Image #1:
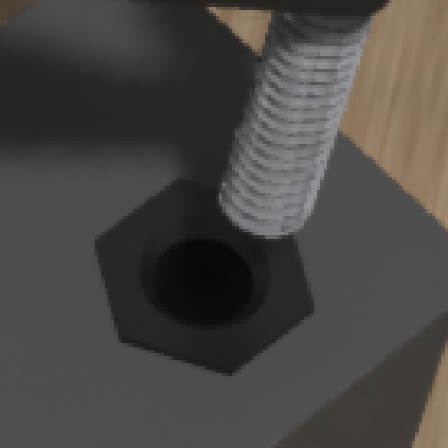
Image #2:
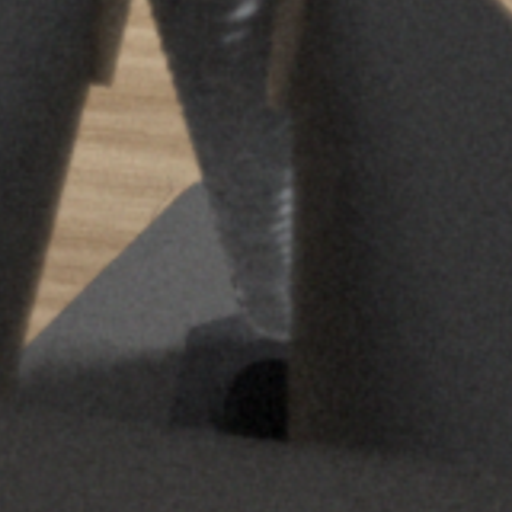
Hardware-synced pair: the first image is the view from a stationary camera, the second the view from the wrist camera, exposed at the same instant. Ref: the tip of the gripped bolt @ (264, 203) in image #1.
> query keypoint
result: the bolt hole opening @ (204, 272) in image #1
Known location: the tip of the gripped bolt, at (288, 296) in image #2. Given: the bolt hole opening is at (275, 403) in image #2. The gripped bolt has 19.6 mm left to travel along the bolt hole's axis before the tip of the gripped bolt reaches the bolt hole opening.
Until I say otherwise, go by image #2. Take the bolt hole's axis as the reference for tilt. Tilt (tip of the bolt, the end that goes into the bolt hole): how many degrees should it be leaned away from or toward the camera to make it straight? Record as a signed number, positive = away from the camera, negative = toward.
3°
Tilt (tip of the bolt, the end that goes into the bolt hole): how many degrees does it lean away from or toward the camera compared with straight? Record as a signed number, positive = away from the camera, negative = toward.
-3°
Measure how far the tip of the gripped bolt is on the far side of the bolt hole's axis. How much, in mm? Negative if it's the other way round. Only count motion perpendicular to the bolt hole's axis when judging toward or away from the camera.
5.6
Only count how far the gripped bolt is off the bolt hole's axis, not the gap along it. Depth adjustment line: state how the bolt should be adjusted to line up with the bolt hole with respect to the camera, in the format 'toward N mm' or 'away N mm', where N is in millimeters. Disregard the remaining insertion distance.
toward 5.6 mm
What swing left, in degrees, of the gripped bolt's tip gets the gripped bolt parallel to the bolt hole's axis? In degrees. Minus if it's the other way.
9
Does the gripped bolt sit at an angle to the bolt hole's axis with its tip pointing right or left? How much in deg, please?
right, 9 degrees
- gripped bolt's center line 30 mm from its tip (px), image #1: (314, 40)
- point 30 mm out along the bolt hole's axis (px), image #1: (231, 146)
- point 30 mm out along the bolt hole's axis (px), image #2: (285, 303)
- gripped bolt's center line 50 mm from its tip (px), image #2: (221, 16)
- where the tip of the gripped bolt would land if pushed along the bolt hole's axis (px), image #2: (281, 360)
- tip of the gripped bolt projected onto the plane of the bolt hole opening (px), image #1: (246, 284)
